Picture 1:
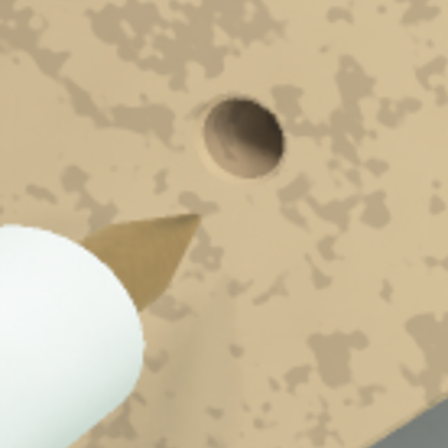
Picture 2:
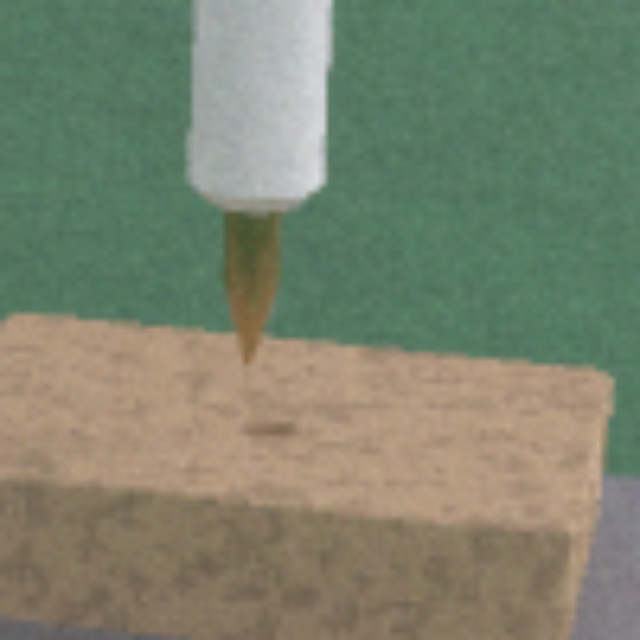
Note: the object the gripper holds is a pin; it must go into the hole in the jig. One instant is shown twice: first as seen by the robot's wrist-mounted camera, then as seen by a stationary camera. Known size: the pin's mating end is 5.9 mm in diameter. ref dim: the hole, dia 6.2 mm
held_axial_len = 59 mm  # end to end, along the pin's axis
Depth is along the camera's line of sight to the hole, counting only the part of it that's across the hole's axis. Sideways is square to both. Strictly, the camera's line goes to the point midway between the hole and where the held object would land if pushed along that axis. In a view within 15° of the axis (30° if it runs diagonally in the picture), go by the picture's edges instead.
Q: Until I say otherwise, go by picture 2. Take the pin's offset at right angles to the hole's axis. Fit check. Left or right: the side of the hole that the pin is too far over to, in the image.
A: Left
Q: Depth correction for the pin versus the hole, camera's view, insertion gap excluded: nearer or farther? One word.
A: farther
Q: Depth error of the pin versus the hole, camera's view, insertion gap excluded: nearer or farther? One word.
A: nearer
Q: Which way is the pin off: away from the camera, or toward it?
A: toward
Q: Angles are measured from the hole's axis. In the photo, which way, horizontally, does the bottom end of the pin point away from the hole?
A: Right
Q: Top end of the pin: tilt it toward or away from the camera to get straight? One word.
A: away
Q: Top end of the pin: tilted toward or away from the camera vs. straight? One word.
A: toward
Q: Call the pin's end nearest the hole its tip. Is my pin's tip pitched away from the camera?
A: Yes.
